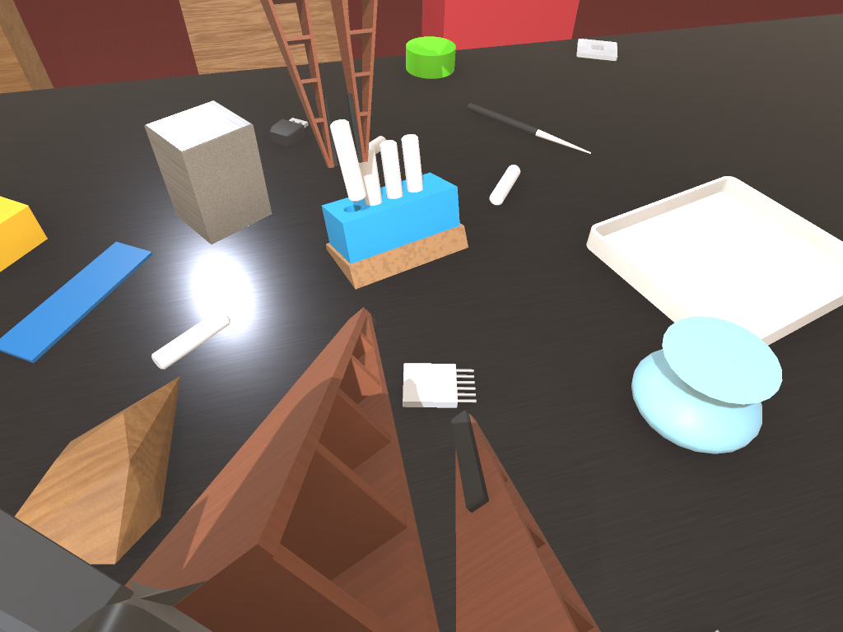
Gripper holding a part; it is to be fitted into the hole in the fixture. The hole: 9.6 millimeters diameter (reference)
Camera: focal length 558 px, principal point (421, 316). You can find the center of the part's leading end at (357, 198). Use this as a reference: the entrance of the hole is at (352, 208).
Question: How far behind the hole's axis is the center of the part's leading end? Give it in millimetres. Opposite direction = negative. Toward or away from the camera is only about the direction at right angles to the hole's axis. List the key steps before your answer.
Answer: Tip at (357, 198), hole at (352, 208)
Gap along the axis ≈ 11.0 mm
Pushed straight in, it lands at (361, 217)
Its miss has a component of 10.3 px toward the viewer
Scale that way ≈ 0.75 px/mm
Offset = 10.3 / 0.75 = 13.7 mm
Final answer: -13.7

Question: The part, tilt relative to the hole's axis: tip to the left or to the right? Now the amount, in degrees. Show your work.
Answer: Tip at (357, 198)
30 mm back along its center line: (343, 141)
If it were straight, that would be at (347, 140)
The difference has a component of 4.3 px to the left
At about 2.07 px/mm, that's 4.3 / 2.07 = 2.1 mm
Its tail end leans asin(2.1 / 30) = 4° that way, so its tip points to the right
Final answer: 4° right

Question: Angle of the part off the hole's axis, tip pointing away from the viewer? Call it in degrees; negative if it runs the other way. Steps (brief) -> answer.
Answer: If it were straight, the part would be seen about 68° from end-on
It's seen about 66° from end-on
Its tail end leans 68 - 66 = 2° toward the viewer, so its tip points away from the viewer
Final answer: 2

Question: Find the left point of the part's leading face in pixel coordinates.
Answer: (351, 199)

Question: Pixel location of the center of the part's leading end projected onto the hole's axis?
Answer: (349, 189)
